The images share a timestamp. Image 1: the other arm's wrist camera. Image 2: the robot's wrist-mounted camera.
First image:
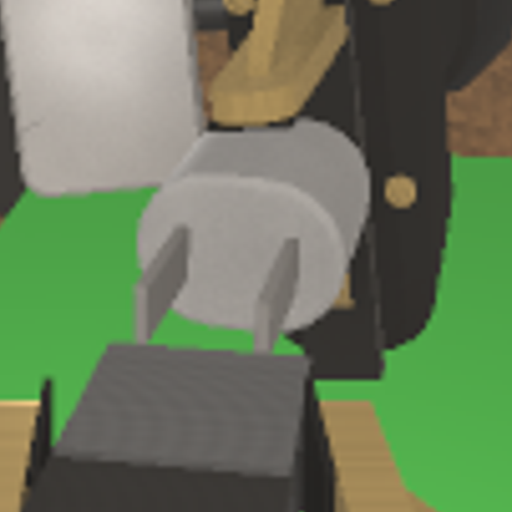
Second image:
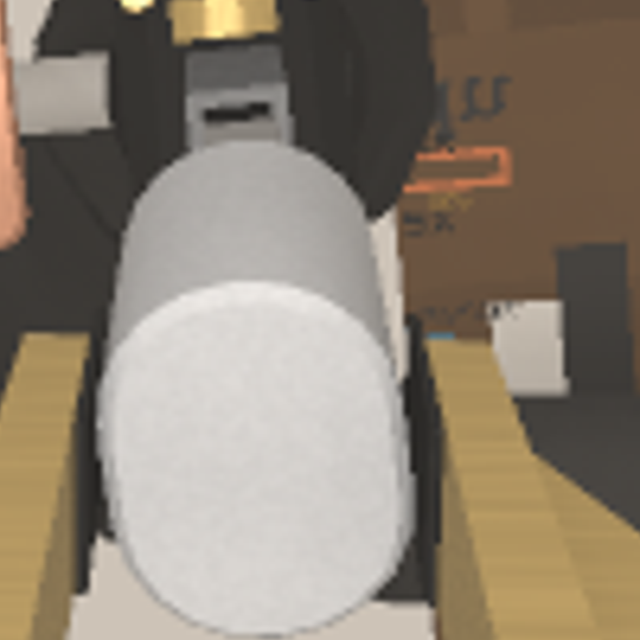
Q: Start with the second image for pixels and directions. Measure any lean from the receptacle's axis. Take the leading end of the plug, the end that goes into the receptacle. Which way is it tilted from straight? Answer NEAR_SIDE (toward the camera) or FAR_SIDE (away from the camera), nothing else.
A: NEAR_SIDE

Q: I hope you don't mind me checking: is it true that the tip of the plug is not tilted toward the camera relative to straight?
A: No

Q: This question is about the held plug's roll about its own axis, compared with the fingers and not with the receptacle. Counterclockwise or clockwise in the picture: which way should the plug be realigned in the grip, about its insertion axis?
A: clockwise

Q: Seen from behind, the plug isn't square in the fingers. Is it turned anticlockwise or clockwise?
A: anticlockwise

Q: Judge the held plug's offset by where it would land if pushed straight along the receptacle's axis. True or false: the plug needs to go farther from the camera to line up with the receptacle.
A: True

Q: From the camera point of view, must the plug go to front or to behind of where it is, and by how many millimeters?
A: To behind, 3.4 mm

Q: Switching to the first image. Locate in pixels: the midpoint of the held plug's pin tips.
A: [199, 325]

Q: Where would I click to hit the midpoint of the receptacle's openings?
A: [208, 401]

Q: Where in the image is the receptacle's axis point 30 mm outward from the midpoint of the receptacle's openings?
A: [246, 278]

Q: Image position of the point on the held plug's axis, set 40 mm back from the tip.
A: [271, 195]

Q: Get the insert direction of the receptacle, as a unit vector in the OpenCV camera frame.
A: [-0.18, 0.22, -0.96]

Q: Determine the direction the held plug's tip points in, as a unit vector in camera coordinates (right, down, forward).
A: [-0.26, 0.24, -0.93]

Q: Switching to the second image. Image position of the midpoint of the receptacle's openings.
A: [245, 178]

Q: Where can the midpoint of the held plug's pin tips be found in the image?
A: [252, 197]

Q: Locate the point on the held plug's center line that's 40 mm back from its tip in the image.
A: [255, 429]

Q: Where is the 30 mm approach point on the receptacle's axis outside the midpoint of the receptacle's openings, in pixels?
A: [254, 282]

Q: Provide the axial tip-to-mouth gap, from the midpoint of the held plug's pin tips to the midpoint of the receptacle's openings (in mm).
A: 17.9 mm

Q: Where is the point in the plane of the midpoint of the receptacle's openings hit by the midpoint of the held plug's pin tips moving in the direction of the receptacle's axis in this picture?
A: [247, 143]

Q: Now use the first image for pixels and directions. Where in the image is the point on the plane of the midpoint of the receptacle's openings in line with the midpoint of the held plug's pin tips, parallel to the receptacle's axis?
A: [169, 404]

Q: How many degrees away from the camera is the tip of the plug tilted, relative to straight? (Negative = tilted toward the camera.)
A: 3°

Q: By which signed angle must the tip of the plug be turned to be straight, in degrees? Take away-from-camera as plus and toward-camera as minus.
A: -3°

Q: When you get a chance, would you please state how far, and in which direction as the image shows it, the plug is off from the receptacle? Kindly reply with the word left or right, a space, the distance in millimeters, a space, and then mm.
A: left 3.1 mm

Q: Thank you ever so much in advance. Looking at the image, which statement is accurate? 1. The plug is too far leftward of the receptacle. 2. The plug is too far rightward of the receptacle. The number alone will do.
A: 1
